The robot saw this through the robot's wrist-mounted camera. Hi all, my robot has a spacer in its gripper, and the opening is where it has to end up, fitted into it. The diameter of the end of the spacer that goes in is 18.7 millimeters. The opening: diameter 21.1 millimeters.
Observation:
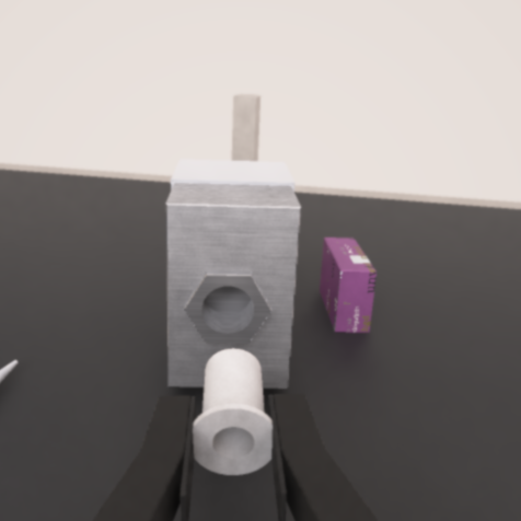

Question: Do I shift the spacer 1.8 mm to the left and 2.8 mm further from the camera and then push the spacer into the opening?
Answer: No. That move goes the wrong way. Swing the spacer's tail end 7° nearer to the camera, pivoting on its tip. Shift the spacer 1.8 mm to the left and 2.8 mm nearer to the camera. Then guide it straight in.
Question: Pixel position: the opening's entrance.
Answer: [227, 310]
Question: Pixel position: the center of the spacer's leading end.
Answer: [233, 371]
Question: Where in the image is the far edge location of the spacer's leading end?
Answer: [233, 393]
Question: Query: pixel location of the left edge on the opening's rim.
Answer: [201, 310]
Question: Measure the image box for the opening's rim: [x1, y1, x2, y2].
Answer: [201, 286, 253, 333]
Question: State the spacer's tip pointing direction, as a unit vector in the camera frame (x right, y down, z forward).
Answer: [-0.01, -0.44, 0.90]
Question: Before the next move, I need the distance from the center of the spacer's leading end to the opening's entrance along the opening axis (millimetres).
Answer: 41.3 mm
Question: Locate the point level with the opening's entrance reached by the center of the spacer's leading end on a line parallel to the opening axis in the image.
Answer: [232, 316]
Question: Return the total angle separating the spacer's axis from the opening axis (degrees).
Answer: 7°
